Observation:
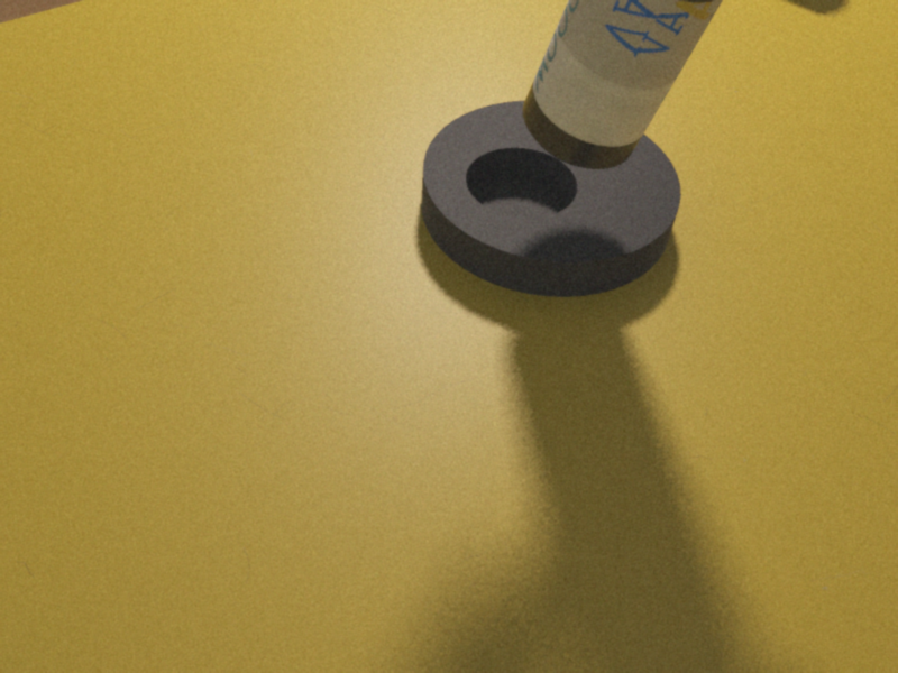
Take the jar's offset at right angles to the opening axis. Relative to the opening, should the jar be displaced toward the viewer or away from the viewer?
Away from the viewer
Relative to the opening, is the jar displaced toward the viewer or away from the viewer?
Toward the viewer
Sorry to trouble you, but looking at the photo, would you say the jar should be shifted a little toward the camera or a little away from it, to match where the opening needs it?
away
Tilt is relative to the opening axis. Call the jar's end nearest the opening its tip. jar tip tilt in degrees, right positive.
-13.2
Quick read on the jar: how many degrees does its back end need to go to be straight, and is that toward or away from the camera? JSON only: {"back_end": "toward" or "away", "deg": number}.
{"back_end": "away", "deg": 4.4}
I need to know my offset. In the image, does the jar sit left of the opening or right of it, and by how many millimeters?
Right of it, 15.6 mm
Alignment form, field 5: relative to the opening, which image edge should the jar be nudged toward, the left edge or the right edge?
Left edge
